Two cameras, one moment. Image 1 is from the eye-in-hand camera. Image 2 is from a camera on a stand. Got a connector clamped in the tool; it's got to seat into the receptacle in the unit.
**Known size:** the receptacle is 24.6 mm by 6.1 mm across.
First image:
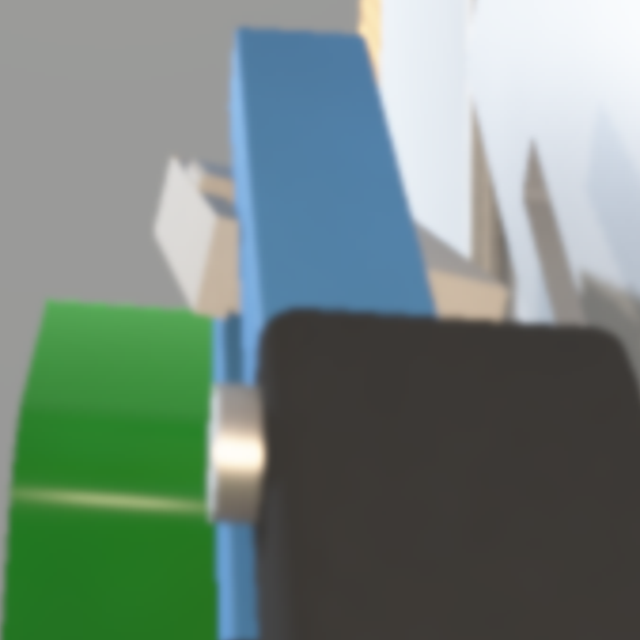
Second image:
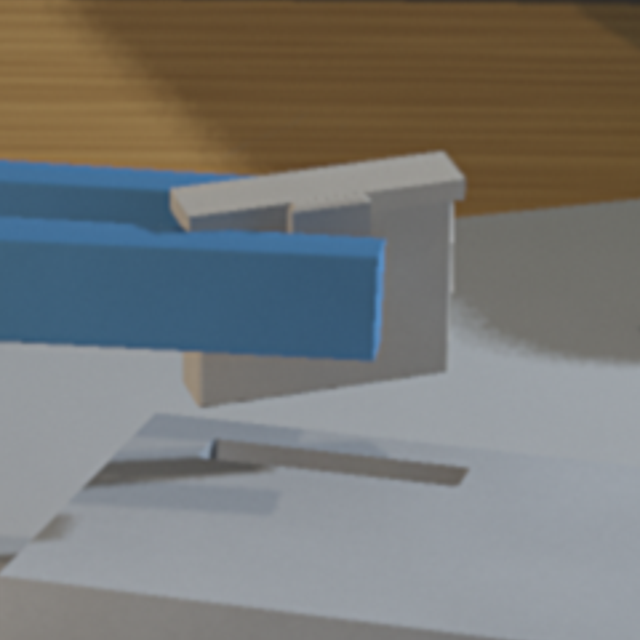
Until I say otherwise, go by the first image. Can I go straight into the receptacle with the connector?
Not yet. Tilt the connector's back end 9° down in the image and 7° farther from the camera, pivoting on its leading end. Roll it 31° clockwise, as seen from its back end. Move the connector 1.4 mm up in the image and 1.5 mm farther from the camera. Then push it straight in.
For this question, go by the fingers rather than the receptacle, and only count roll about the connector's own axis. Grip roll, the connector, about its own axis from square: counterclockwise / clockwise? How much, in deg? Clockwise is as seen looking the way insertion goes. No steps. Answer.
Counterclockwise, 23°
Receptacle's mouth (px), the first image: (557,275)
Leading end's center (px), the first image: (450,288)
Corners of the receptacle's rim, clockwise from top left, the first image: (532,132), (601,375), (586,445), (521,194)
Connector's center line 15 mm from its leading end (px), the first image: (245,239)
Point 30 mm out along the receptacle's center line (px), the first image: (138,247)
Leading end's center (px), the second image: (316,378)
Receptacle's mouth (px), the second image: (333,462)
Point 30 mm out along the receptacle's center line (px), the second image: (349,143)
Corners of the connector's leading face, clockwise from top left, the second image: (181,383), (431,347), (450,373), (198,410)
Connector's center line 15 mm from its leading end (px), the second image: (317,230)
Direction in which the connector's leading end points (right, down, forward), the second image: [0.04, 0.85, 0.52]
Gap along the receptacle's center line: 7.8 mm
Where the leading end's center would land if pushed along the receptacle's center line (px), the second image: (312,459)
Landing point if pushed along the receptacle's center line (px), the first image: (562,296)
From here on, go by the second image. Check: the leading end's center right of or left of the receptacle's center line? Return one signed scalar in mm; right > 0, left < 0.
-1.9
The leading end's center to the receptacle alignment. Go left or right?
Right
